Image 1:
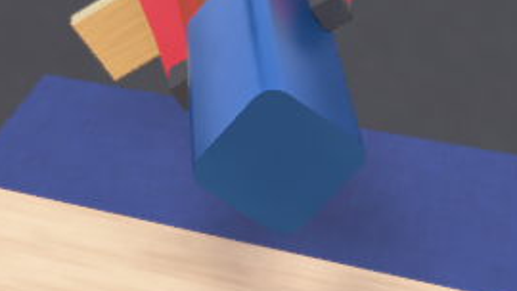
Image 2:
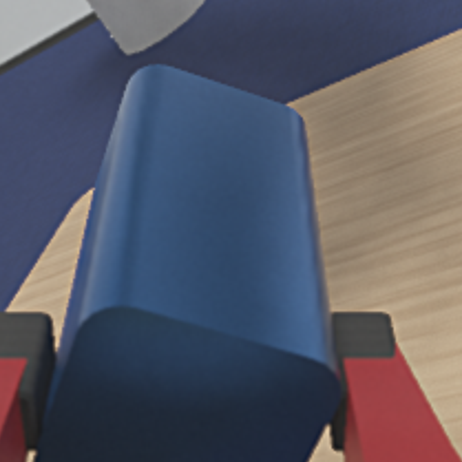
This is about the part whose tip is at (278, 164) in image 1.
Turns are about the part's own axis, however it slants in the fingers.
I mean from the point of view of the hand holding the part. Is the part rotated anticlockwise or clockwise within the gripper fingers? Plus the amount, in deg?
20° clockwise
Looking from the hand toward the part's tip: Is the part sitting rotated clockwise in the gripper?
yes
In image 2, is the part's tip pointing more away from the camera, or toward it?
away
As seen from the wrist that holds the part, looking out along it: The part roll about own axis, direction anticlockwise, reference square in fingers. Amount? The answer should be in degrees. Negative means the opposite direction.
-20
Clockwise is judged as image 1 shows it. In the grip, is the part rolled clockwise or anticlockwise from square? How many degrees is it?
20° anticlockwise
